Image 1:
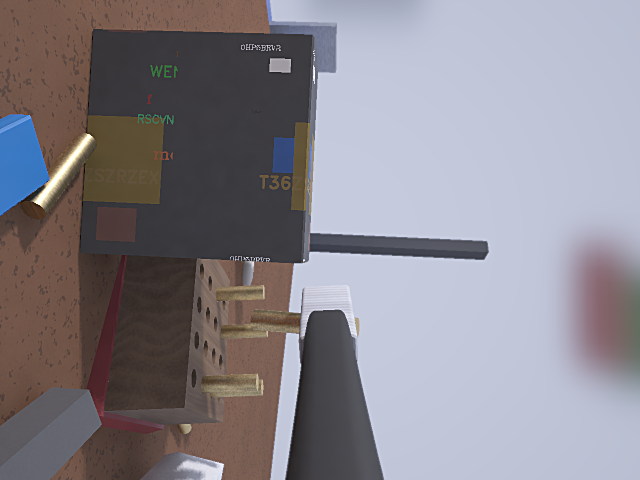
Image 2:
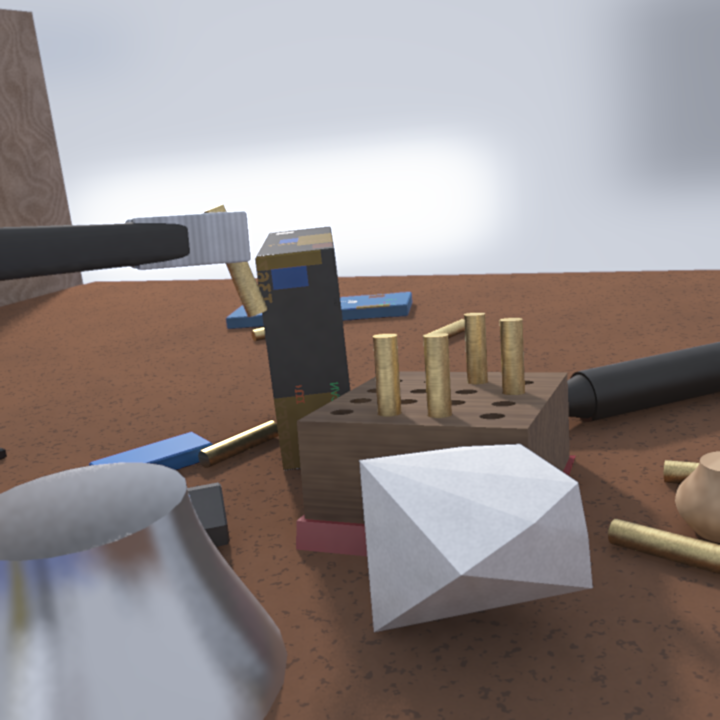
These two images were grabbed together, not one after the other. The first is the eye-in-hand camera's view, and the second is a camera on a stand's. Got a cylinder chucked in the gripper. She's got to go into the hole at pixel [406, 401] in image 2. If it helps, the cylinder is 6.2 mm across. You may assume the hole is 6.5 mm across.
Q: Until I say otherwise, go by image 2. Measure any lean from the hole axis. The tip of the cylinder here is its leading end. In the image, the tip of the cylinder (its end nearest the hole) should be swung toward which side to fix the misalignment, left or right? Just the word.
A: left

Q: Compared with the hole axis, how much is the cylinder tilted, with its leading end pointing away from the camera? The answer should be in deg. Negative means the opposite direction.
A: +5

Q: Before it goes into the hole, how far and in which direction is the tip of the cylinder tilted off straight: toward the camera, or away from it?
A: 5° away from the camera

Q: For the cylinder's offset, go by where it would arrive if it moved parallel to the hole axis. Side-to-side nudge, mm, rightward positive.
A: 40.0 mm

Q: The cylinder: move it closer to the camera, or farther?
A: Closer

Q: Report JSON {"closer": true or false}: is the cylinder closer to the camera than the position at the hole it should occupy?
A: {"closer": false}
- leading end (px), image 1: (254, 319)
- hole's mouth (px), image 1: (205, 348)
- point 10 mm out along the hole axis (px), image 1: (231, 347)
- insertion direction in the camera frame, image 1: [-1.00, 0.04, 0.01]
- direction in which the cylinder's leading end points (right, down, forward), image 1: [-0.95, -0.03, 0.30]
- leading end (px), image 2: (257, 312)
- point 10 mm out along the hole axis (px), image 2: (404, 366)
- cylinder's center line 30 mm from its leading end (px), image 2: (216, 214)
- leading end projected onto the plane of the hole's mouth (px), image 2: (265, 399)
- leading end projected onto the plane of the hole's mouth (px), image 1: (171, 322)

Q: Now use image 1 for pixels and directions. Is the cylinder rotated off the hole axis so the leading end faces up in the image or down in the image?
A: up

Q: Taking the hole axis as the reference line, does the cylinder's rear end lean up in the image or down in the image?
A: down
